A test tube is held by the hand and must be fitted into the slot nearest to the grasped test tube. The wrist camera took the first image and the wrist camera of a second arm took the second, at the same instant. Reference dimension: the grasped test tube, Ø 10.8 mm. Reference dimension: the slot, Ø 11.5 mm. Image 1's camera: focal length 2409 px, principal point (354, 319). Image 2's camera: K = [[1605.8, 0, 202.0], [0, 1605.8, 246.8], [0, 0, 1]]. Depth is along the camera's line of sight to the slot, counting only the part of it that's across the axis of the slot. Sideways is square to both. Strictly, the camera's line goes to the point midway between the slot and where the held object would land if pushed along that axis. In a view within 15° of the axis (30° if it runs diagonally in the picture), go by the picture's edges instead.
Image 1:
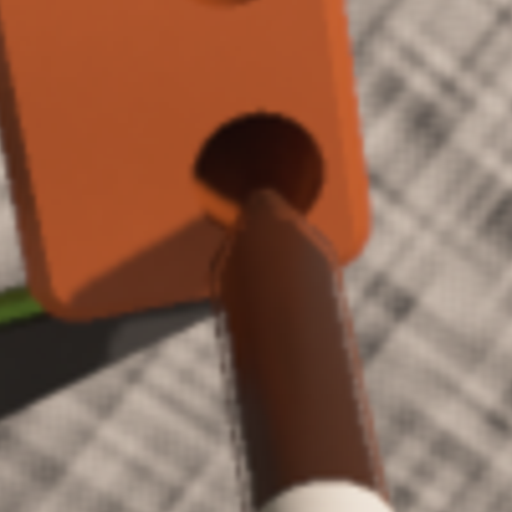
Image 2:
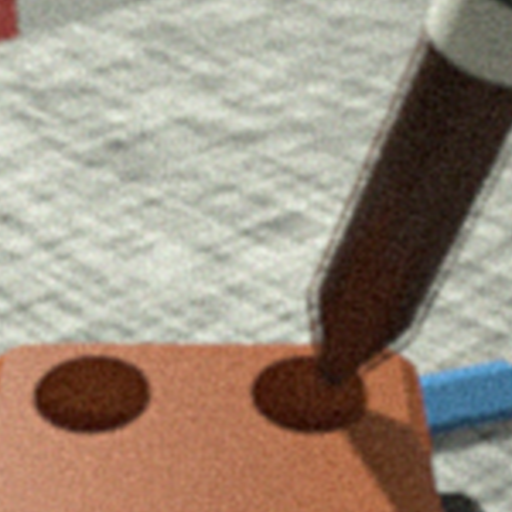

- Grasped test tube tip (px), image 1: (261, 200)
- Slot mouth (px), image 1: (258, 175)
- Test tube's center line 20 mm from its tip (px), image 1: (288, 355)
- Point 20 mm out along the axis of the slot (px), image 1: (298, 264)
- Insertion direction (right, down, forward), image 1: [-0.19, -0.40, 0.90]
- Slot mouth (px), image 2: (309, 393)
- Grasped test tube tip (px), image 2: (328, 382)
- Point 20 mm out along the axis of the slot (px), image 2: (318, 223)
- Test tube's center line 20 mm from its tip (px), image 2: (402, 228)
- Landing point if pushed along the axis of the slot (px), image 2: (327, 395)
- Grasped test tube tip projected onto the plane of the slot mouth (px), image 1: (258, 193)

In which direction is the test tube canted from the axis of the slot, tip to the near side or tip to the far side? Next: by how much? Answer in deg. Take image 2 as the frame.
Far side, 3°

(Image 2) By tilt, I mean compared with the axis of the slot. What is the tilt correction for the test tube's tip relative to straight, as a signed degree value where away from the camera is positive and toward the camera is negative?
-3°

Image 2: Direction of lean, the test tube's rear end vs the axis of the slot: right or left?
Right
